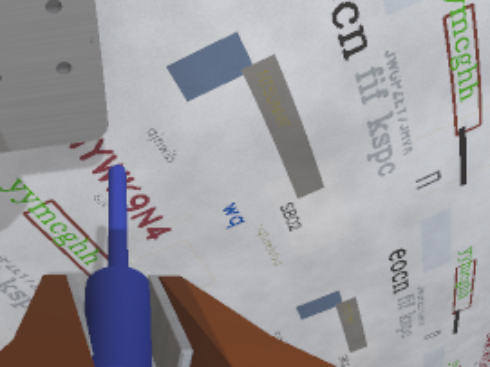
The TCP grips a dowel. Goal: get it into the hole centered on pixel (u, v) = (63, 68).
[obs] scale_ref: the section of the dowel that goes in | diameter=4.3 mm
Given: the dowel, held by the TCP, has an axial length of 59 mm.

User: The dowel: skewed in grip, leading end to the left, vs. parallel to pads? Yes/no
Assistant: no
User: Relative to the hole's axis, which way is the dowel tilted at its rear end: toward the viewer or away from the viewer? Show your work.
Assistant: If it were straight, the dowel would be seen about 45° from end-on
It's seen about 39° from end-on
Its rear end leans 45 - 39 = 6° toward the viewer, so its leading end points away from the viewer
=> toward
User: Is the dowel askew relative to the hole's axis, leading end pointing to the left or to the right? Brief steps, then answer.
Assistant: Leading end at (117, 171)
50 mm back along its center line: (116, 343)
If it were straight, that would be at (145, 355)
The difference has a component of 27.9 px to the left
At about 5.33 px/mm, that's 27.9 / 5.33 = 5.2 mm
Its rear end leans asin(5.2 / 50) = 6° that way, so its leading end points to the right
=> right
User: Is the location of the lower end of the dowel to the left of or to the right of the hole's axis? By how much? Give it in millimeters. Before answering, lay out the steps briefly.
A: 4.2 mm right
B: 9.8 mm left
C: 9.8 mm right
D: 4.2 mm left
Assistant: Leading end at (117, 171), hole at (63, 68)
Gap along the axis ≈ 38.8 mm
Pushed straight in, it lands at (100, 80)
Its miss has a component of 33.8 px to the right
Scale that way ≈ 3.45 px/mm
Offset = 33.8 / 3.45 = 9.8 mm
=> C
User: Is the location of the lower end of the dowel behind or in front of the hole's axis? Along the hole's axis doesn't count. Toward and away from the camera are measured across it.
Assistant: behind
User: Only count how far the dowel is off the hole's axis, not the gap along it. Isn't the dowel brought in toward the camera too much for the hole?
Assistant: No
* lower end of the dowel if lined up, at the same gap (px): (74, 158)
